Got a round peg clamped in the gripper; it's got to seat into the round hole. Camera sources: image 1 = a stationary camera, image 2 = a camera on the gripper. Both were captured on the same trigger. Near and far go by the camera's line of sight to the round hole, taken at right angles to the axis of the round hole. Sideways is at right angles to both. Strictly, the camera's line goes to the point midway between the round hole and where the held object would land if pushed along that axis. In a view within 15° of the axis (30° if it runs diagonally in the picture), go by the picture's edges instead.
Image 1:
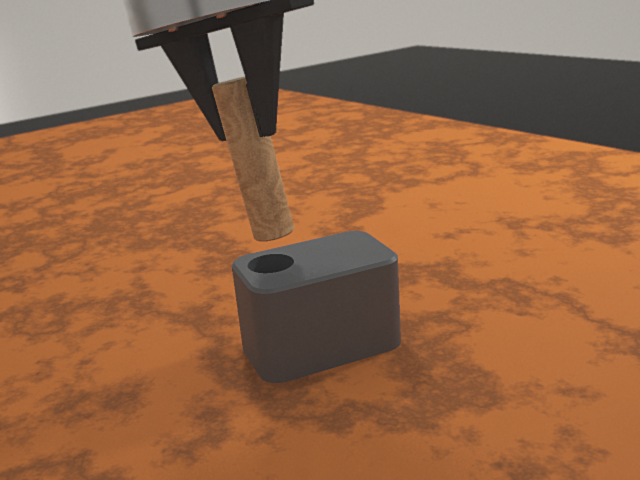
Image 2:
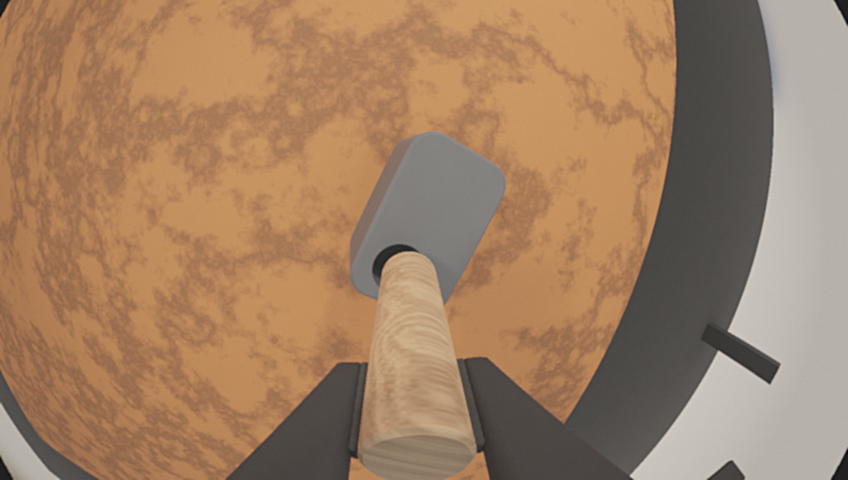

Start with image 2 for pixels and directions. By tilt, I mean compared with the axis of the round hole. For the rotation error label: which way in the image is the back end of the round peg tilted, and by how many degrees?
Left, 10°
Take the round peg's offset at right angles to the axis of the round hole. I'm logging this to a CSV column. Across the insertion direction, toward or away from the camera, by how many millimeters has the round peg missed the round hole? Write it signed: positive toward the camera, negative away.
2.3
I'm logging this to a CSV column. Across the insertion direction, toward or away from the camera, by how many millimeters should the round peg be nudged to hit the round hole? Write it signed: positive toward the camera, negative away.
-2.3
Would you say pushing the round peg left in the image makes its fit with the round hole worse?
No
